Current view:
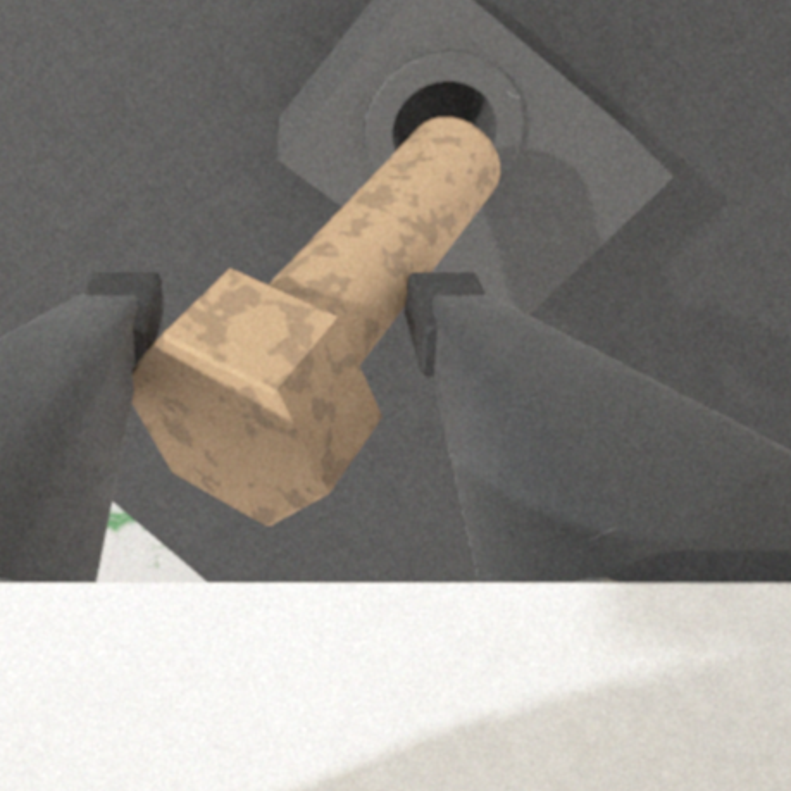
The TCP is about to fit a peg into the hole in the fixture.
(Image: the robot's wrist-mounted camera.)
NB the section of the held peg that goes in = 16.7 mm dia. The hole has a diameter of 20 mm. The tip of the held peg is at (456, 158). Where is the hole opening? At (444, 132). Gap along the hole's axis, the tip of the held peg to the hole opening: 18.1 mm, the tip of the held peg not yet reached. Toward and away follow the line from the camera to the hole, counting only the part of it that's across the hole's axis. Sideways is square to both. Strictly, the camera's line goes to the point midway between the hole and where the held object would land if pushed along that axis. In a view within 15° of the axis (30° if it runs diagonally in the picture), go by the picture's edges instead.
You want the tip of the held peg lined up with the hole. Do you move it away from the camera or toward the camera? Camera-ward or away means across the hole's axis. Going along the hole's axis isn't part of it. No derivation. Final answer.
Away

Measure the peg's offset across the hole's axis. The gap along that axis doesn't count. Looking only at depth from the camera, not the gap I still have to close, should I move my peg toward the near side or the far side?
Toward the far side.

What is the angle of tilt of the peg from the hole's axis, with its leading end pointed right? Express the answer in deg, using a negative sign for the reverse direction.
33

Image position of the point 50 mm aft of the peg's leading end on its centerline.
(309, 329)

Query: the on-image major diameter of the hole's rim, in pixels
107 px

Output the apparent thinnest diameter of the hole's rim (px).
97 px

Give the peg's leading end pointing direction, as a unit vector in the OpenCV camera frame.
[0.53, -0.55, 0.64]

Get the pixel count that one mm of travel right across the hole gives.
5.4

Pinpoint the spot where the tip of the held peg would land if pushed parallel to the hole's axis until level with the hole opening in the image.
(441, 125)

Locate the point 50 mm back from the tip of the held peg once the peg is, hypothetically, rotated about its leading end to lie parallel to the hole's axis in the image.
(519, 299)
